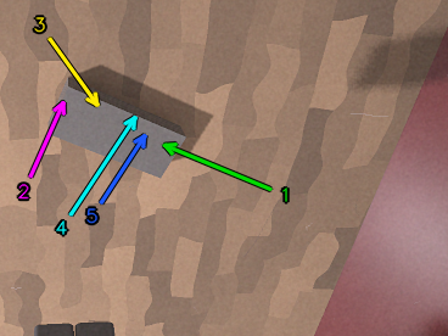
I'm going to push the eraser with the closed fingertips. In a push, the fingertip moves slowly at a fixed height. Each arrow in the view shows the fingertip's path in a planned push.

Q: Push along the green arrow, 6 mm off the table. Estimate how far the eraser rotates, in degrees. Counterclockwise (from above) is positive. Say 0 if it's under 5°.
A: 0
